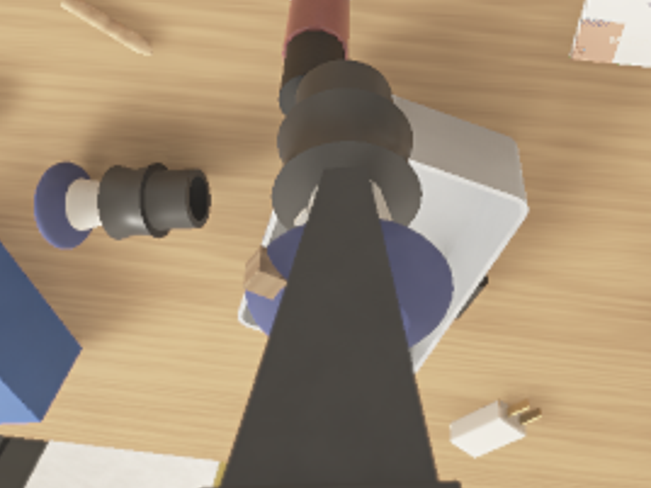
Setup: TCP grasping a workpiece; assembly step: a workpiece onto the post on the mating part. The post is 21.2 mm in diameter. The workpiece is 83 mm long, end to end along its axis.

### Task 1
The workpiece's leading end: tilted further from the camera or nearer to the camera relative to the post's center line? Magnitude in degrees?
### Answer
0°

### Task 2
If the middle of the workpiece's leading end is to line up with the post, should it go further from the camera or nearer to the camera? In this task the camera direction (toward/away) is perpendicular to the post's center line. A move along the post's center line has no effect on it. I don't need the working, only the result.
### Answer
Further

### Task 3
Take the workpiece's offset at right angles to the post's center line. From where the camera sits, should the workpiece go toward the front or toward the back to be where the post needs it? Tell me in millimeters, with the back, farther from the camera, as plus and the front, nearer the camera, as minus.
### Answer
+3.5 mm

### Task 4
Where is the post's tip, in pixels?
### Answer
(311, 102)

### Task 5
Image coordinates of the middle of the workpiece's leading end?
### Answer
(344, 100)

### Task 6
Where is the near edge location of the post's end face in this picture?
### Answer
(312, 74)

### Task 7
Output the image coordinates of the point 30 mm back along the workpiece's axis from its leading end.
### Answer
(345, 163)

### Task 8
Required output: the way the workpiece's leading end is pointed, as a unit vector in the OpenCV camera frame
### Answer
[-0.03, -0.65, 0.76]

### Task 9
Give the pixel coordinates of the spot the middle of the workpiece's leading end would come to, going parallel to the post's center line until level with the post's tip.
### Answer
(344, 94)

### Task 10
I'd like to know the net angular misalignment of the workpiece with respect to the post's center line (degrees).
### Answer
2°
